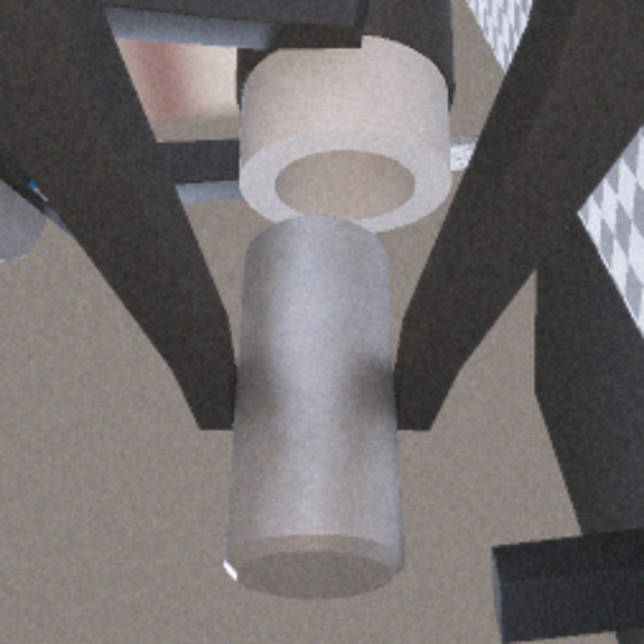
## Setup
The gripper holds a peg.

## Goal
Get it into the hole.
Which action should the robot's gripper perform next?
Tilt the peg's tail end 15.5° away from the camera, pivoting on its tip. Move the peg 5.5 mm right and 1.6 mm toward the camera. Then push it straight in.
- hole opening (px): [344, 188]
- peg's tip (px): [316, 257]
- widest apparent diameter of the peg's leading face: 123 px
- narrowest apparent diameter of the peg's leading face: 79 px
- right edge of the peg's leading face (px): [377, 257]
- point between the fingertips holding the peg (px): [315, 404]
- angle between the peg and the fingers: 90.0°
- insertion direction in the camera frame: [0.01, -0.96, 0.29]
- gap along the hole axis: 14.0 mm
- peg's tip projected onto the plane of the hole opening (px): [316, 192]
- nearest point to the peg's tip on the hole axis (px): [345, 254]
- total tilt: 15.5°
